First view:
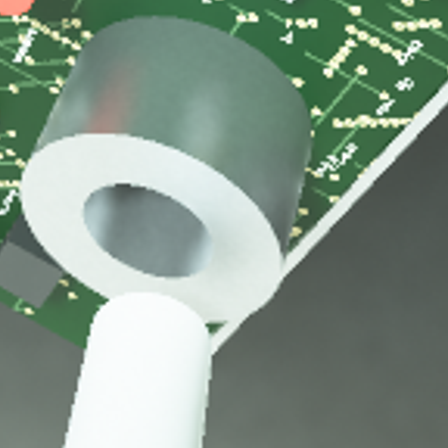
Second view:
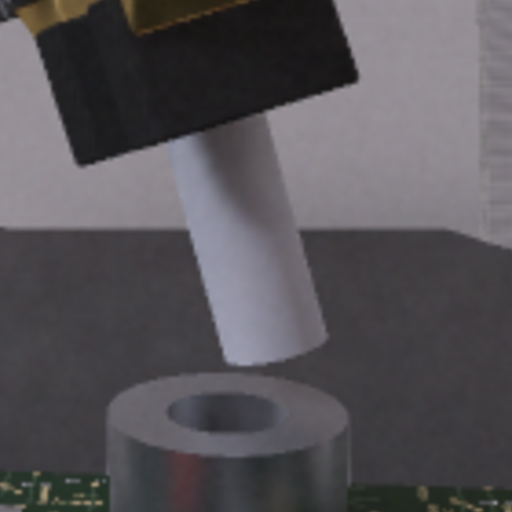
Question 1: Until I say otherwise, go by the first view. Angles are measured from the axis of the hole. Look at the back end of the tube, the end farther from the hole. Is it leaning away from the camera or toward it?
Toward it

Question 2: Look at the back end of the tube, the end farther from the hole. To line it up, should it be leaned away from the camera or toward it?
Away

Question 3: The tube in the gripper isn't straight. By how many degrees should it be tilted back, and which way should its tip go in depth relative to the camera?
13°, tip toward the camera

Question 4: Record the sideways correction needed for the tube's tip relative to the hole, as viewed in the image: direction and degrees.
Right, 6°

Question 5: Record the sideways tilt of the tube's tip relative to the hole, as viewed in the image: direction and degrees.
Left, 6°

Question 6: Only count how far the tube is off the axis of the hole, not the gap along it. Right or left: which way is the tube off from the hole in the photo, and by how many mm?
Right, 3.5 mm

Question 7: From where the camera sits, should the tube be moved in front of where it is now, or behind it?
in front
